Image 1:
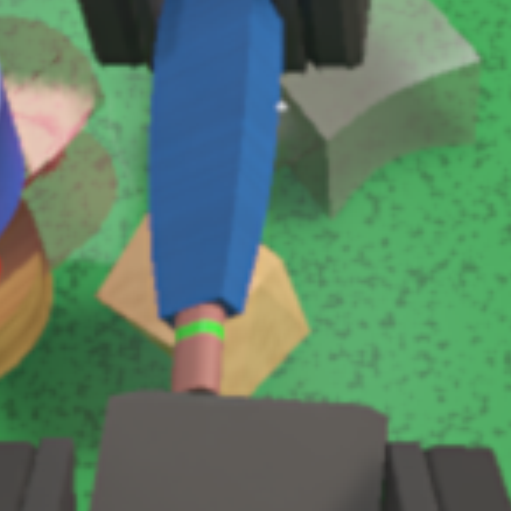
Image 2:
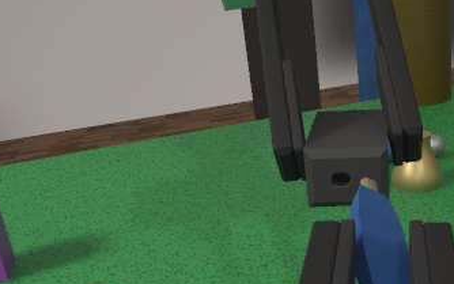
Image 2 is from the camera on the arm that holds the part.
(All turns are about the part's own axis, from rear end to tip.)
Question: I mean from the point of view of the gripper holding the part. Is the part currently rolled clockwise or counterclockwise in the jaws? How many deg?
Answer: clockwise, 27°
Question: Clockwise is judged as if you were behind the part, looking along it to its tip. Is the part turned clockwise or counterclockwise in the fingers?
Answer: clockwise
